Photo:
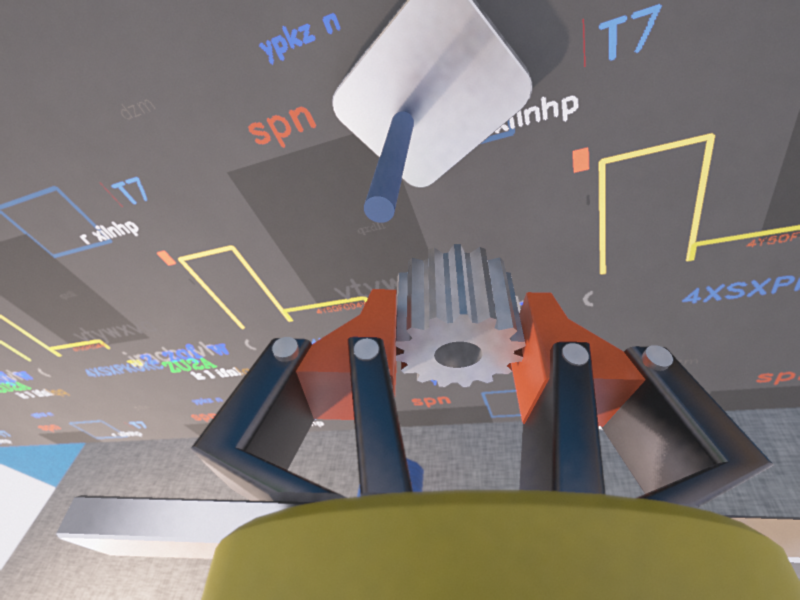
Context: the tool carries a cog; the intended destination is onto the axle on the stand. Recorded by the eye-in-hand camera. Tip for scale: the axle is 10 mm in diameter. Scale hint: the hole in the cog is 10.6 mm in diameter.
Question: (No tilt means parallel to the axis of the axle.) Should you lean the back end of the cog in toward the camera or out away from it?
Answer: toward
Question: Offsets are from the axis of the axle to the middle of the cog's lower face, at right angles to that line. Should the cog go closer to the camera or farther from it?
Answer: Farther
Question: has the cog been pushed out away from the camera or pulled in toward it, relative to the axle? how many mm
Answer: pulled in toward the camera, 6 mm
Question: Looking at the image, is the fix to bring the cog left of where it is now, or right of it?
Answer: The fix is to bring it left.
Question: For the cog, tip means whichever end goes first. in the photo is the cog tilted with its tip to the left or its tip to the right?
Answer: left
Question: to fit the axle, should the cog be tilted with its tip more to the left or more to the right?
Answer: right
